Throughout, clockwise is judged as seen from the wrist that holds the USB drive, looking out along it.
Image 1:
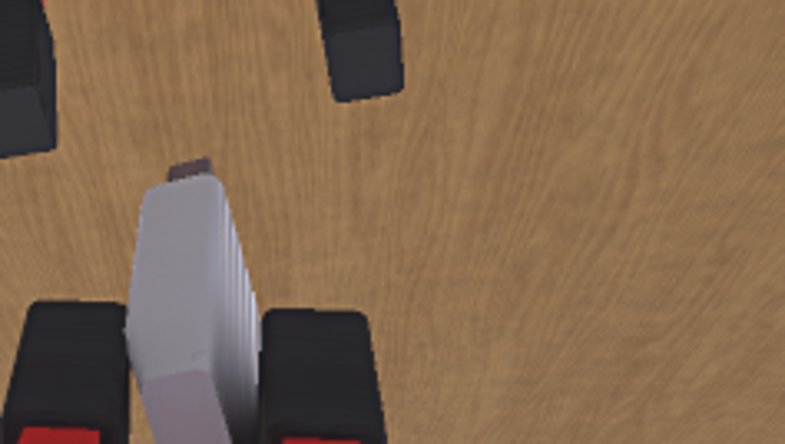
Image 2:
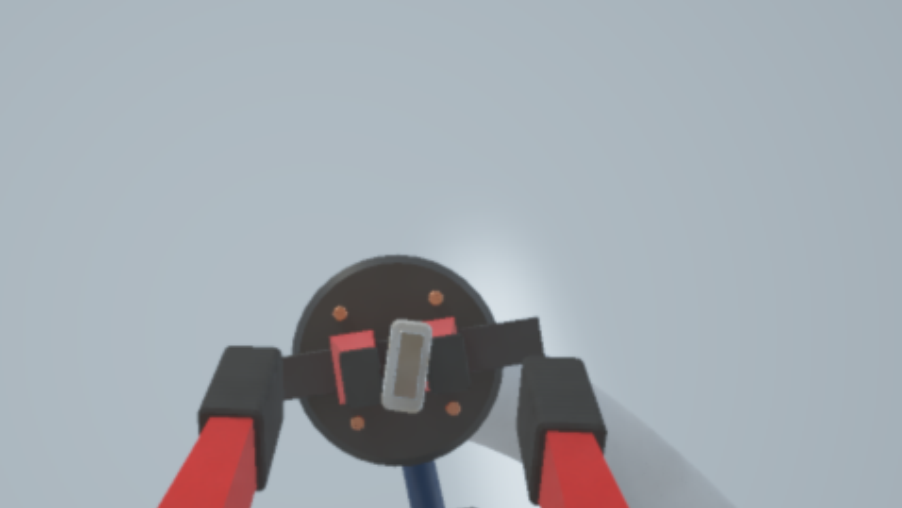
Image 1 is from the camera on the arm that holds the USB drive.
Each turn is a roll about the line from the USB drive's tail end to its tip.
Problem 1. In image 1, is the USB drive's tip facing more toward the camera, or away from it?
away
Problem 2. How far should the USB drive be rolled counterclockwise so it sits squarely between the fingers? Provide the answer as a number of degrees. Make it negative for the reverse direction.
-16.6
